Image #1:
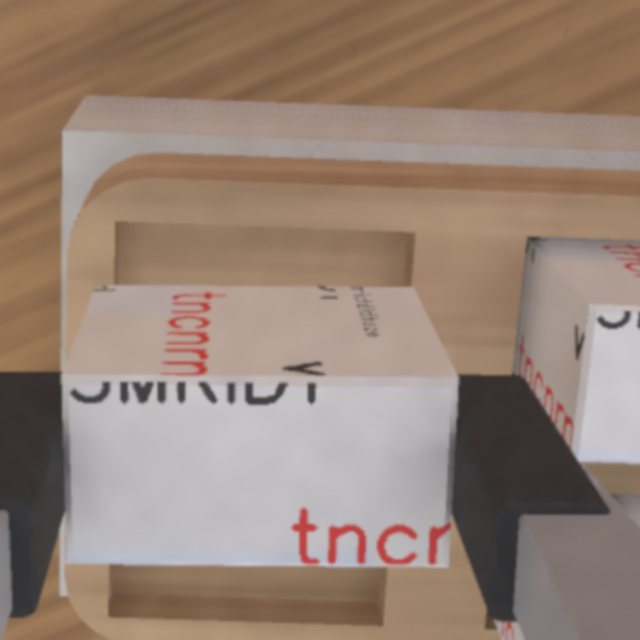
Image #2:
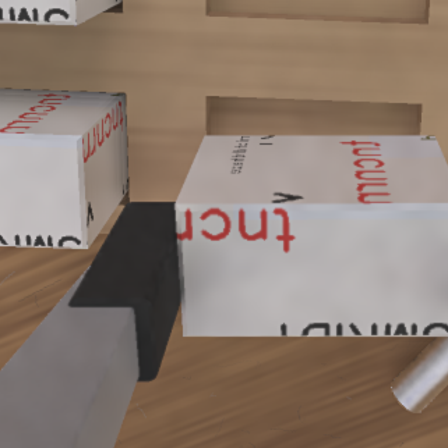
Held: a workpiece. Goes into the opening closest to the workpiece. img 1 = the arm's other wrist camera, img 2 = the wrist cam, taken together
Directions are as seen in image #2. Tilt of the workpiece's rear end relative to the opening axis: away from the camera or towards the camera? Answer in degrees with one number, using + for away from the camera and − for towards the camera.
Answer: 1
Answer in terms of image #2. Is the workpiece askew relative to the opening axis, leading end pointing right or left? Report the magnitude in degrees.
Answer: Left, 1°
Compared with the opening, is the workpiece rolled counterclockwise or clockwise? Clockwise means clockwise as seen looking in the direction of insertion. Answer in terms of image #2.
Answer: Counterclockwise
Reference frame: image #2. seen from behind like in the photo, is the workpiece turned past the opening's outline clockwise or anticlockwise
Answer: anticlockwise
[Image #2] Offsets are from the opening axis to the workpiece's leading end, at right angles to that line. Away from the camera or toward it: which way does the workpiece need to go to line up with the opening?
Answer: away
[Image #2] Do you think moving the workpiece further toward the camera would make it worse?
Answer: Yes
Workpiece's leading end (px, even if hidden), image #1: (253, 362)
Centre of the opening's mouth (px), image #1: (261, 306)
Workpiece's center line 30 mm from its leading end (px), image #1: (258, 465)
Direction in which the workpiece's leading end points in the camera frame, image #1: [0.01, -0.22, 0.98]
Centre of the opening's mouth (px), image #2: (312, 157)
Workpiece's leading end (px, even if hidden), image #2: (319, 190)
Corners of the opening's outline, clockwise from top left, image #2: (206, 95), (422, 103), (414, 216), (206, 208)
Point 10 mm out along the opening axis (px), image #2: (311, 173)
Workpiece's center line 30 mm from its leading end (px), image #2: (319, 266)
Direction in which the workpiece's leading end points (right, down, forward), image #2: [0.00, -0.30, 0.95]
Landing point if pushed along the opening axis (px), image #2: (321, 155)
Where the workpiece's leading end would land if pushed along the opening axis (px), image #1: (249, 309)
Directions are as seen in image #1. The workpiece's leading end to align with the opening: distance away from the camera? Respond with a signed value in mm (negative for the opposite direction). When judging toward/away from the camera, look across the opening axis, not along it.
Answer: 0
